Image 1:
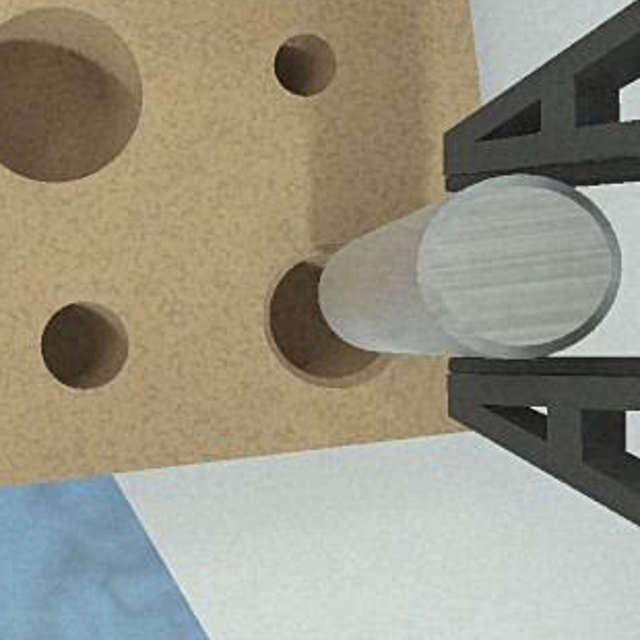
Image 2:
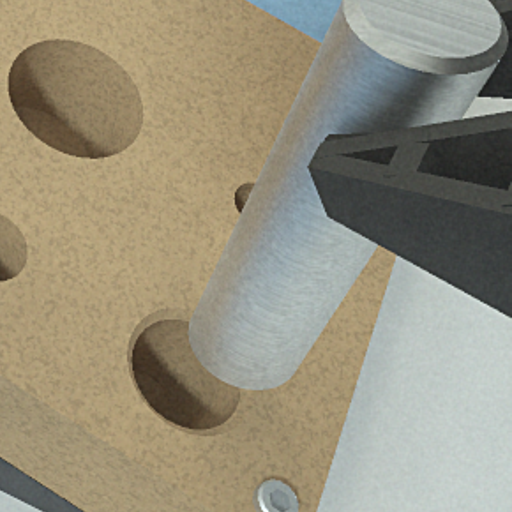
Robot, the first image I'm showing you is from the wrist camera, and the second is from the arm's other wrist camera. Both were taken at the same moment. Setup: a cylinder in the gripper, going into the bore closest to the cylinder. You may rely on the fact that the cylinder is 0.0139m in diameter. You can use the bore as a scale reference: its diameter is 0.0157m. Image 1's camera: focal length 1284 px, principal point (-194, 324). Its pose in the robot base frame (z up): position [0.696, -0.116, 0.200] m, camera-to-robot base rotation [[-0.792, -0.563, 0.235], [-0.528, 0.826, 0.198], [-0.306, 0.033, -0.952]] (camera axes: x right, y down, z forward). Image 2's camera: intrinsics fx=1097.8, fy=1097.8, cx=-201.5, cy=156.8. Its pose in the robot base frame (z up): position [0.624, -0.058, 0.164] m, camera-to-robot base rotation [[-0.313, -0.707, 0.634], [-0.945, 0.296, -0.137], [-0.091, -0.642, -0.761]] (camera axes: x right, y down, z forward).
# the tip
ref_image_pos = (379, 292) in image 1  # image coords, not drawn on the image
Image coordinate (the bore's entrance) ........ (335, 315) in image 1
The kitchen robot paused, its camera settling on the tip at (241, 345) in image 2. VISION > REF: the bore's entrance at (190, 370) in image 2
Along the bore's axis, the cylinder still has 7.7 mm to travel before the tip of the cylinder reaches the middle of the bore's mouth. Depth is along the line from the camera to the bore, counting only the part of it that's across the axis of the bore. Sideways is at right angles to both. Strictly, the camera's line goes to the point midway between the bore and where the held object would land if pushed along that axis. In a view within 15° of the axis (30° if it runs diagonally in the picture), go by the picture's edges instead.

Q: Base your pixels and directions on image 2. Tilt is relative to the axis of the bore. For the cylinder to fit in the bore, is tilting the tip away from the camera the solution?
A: No
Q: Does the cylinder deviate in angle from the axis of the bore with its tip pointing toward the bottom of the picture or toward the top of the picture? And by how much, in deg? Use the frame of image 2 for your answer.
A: 14° down
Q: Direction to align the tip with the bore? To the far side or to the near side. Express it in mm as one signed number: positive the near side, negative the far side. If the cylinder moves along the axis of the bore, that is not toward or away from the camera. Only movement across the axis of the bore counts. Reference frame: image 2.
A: 3
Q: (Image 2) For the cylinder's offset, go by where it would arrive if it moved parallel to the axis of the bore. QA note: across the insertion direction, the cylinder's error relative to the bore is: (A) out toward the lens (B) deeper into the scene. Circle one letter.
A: B
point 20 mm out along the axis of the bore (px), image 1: (411, 314)
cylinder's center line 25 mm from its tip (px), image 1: (425, 284)
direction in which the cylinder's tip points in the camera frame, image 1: [0.25, 0.01, 0.97]
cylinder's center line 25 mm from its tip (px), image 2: (304, 232)
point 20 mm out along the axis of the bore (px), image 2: (270, 313)
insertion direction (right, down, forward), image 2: [-0.18, 0.50, 0.85]
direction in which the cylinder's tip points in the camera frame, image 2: [0.02, 0.64, 0.76]
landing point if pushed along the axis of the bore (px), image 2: (211, 366)
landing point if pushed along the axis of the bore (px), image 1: (352, 294)
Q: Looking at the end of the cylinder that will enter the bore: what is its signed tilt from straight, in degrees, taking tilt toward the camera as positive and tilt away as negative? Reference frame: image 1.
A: -15°
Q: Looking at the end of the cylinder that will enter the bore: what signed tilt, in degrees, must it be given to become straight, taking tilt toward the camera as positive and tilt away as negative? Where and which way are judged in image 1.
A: 15°
